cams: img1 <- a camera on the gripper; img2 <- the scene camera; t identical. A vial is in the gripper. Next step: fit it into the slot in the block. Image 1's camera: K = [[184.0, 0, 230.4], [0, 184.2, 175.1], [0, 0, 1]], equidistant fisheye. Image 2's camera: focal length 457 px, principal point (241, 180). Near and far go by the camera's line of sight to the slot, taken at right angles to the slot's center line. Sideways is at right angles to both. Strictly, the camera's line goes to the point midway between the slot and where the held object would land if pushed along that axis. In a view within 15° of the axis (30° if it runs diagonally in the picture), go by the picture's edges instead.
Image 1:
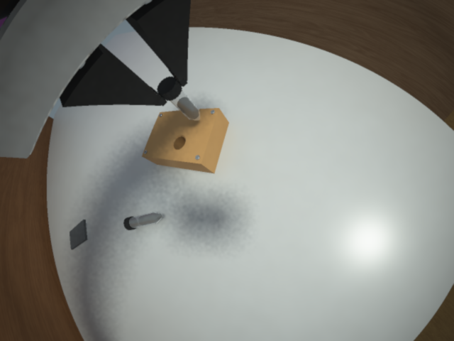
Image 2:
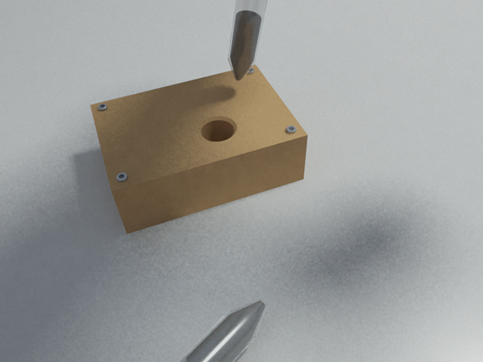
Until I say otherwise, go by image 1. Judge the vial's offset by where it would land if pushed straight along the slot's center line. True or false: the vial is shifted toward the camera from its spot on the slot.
True

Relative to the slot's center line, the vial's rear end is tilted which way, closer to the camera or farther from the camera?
closer

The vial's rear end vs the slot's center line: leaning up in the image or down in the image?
down

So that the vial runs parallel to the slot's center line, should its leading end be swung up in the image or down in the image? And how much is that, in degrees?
down, 1.7°

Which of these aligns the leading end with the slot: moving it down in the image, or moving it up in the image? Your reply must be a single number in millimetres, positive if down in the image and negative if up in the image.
+31.2

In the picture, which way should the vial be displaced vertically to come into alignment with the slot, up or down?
Down
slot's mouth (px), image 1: (178, 142)
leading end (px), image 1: (198, 119)
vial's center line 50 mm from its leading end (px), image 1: (173, 92)
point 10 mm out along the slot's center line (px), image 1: (173, 138)
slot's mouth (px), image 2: (217, 128)
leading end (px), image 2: (238, 79)
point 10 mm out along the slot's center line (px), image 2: (215, 111)
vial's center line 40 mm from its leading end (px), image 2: (250, 4)
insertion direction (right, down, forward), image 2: [0.04, 0.68, 0.73]
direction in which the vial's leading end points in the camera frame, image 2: [-0.14, 0.63, 0.76]
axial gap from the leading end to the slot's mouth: 5.5 mm
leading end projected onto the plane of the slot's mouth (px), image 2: (238, 89)
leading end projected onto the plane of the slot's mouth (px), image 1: (201, 121)
